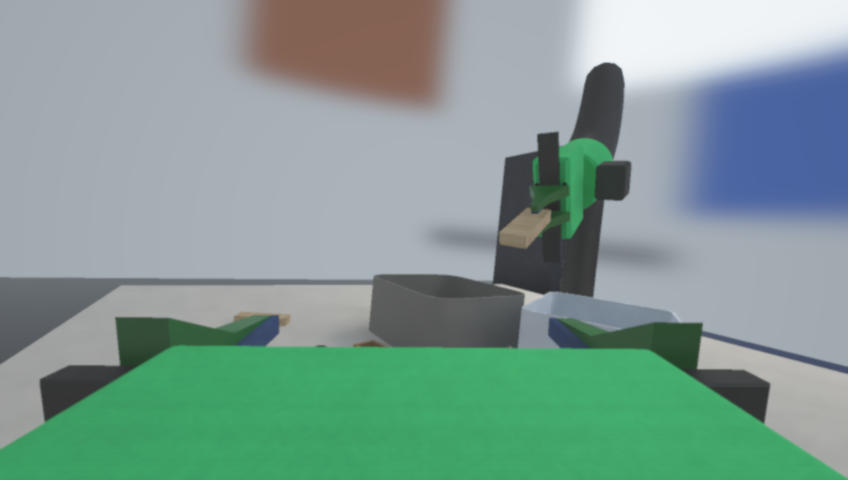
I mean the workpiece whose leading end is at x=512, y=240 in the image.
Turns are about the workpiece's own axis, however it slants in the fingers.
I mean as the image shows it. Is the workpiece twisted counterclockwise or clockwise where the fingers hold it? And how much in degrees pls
4° clockwise

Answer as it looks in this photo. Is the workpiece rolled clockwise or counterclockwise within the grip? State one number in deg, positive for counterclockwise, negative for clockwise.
-4

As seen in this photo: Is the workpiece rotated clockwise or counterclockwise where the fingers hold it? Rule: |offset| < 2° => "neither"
clockwise
